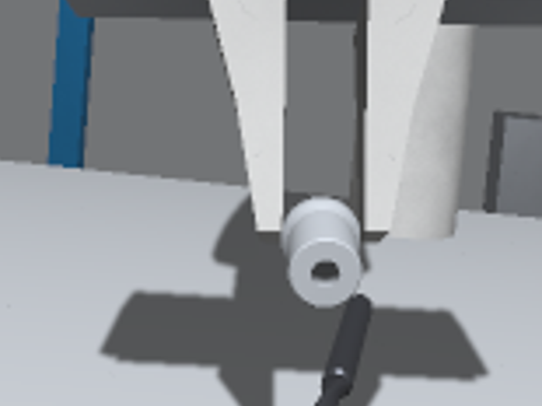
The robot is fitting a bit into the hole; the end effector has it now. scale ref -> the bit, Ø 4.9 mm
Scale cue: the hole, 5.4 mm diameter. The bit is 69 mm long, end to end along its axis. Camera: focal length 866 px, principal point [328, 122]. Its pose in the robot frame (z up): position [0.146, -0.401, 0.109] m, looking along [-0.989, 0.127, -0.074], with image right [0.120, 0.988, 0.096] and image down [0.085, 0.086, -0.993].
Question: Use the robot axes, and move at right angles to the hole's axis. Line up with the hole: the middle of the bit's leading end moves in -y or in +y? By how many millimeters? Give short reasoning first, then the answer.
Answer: Move right ≈ -5.4 mm, along [0.09, 0.96, 0.26]
Move away from the camera ≈ -6.5 mm, along [-0.09, 0.27, -0.96]
y: -5.4 × 0.96 + -6.5 × 0.27 = -6.9 mm
=> -y, 6.9 mm

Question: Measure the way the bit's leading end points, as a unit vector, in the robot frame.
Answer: [-0.96, 0.26, 0.12]

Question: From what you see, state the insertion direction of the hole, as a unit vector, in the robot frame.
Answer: [-0.99, 0.06, 0.11]

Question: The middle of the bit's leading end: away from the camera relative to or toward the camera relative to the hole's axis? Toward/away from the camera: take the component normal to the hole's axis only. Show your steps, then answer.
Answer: Leading end at [360, 305], hole at [325, 274]
Gap along the axis ≈ 1.9 mm
Pushed straight in, it lands at [359, 301]
Its miss has a component of 32.7 px away from the camera
Scale that way ≈ 5.05 px/mm
Offset = 32.7 / 5.05 = 6.5 mm
=> Away

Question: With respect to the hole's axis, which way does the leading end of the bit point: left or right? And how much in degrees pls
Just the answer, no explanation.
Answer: Right, 11°

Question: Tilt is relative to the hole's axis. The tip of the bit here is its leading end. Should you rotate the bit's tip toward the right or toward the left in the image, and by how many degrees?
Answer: Toward the left, 11°
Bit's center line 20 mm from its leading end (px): [346, 352]
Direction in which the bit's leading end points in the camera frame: [0.15, -0.18, 0.97]
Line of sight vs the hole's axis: 21°
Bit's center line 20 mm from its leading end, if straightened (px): [370, 354]
